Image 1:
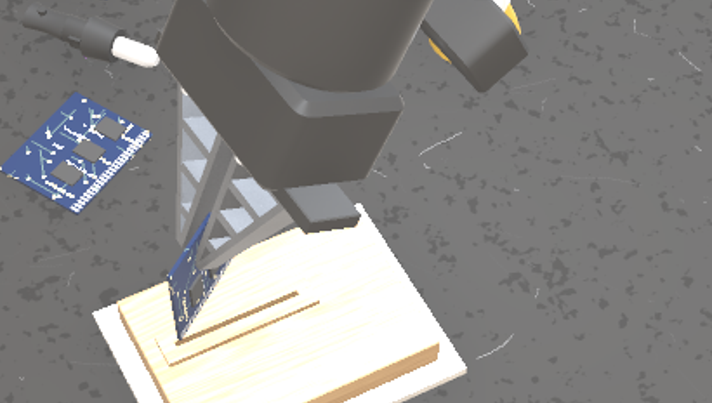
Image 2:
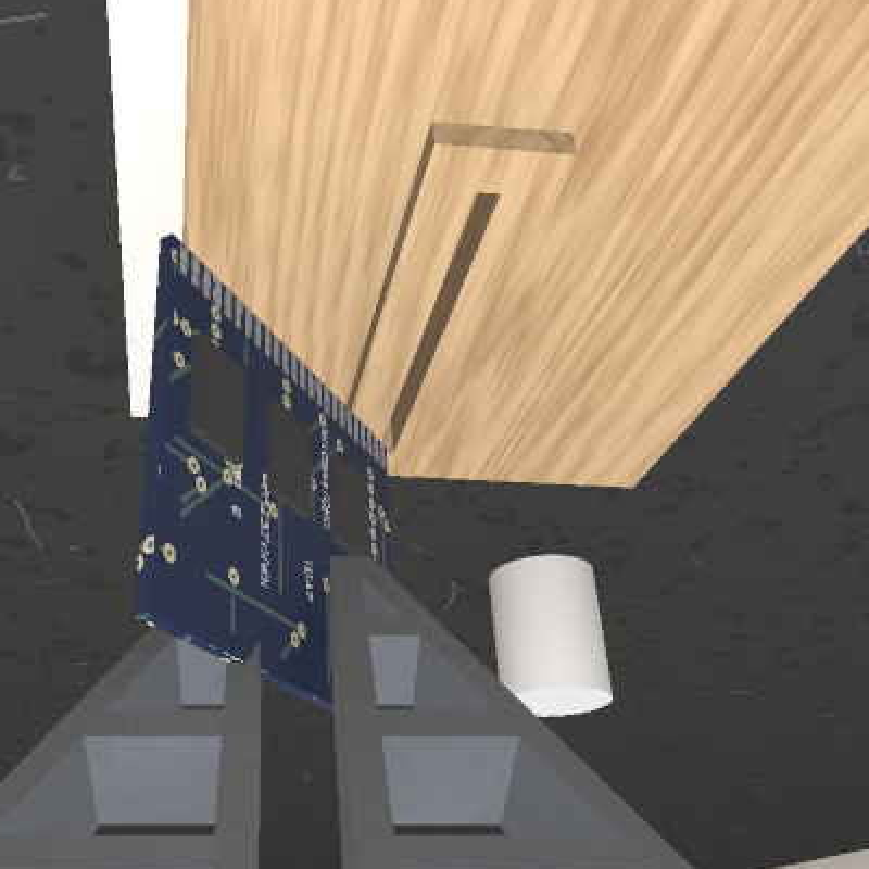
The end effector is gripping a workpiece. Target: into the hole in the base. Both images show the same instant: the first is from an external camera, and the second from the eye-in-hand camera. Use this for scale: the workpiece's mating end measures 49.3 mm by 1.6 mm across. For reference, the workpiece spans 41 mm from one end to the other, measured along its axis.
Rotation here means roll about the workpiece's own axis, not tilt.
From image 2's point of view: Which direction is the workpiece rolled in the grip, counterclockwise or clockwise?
Counterclockwise

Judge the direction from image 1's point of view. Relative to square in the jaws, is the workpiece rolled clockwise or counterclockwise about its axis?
Counterclockwise
